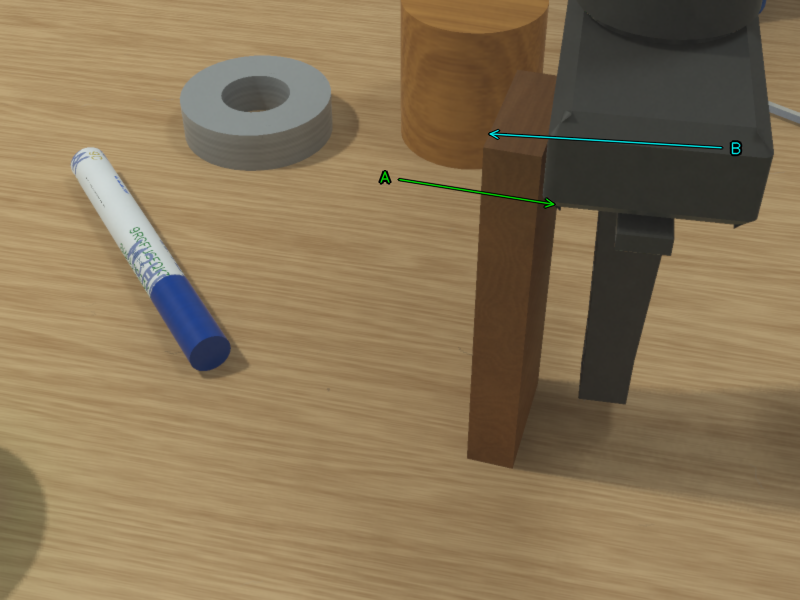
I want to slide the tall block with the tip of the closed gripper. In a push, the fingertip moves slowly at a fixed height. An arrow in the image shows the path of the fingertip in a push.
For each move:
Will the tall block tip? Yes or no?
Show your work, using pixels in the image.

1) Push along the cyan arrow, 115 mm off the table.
Center of mass: (514, 283)
Path: (721, 147) to (490, 133)
The push is 115 mm up, and the edge of the base is 9 mm past the center of mass.
Tipping takes table friction over about 0.1, and most tables have more.
Answer: Yes
